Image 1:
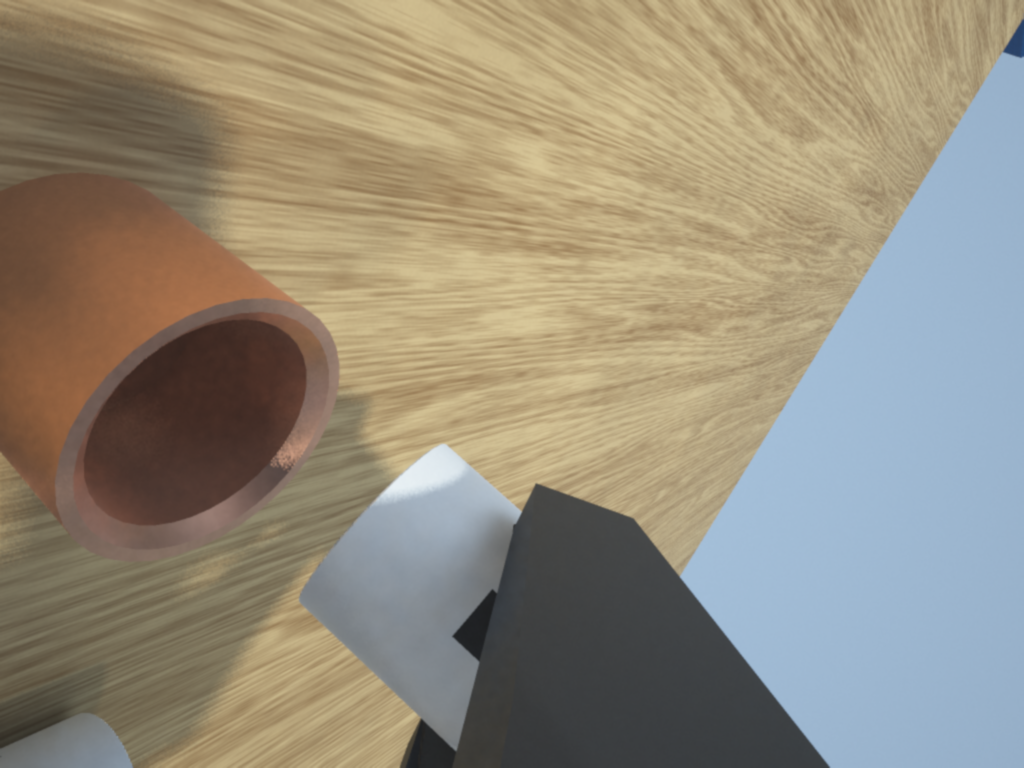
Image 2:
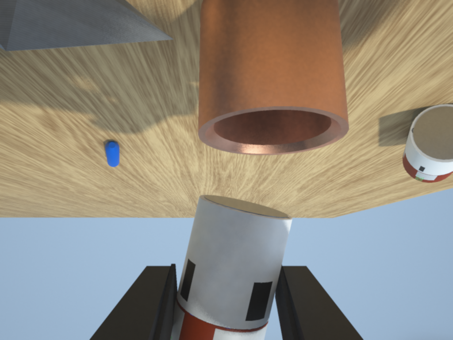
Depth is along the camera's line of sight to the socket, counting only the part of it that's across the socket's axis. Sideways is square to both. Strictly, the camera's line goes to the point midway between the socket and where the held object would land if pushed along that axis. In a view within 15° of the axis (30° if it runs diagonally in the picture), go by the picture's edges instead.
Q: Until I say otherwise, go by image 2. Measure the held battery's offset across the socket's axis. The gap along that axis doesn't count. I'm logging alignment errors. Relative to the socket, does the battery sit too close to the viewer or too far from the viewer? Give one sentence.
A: It sits too far from the viewer.
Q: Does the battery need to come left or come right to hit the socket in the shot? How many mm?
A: Right, 7.0 mm
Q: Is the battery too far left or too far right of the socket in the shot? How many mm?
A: Left, 7.0 mm
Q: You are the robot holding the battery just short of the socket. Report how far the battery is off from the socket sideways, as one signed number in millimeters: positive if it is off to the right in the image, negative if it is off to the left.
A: -7.0 mm
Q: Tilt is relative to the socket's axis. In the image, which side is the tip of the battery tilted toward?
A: Right
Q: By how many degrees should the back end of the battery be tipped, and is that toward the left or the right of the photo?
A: 14°, toward the right.
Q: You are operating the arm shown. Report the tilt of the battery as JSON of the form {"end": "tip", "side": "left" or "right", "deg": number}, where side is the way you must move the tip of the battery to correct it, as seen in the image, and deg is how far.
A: {"end": "tip", "side": "left", "deg": 14}
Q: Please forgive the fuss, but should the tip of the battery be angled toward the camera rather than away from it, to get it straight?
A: No
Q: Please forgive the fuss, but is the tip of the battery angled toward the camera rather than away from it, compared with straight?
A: Yes
